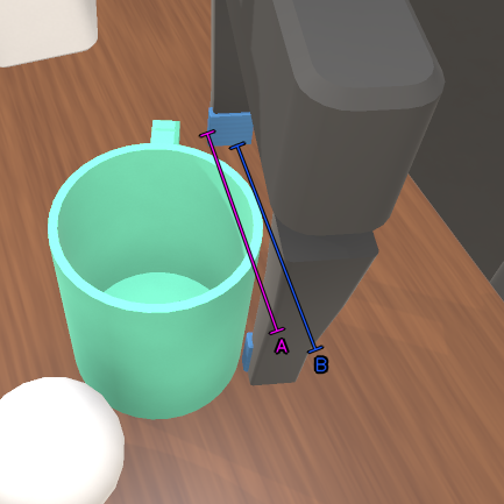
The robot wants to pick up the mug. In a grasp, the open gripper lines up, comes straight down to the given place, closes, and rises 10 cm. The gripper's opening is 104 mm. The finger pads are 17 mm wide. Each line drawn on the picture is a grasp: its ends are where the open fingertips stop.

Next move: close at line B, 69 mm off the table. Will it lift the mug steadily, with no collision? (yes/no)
no
